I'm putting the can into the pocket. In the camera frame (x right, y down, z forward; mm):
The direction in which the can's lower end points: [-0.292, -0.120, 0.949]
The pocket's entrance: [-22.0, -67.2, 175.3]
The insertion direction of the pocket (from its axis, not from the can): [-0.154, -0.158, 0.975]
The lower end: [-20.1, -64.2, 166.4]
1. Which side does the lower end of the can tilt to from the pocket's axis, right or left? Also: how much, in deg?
Left, 8°
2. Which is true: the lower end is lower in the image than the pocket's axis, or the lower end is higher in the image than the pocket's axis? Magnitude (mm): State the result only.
Lower, 2 mm
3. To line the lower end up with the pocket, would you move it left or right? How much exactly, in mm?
Left, 1 mm
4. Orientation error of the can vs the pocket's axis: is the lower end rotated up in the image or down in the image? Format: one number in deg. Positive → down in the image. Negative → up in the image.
+2
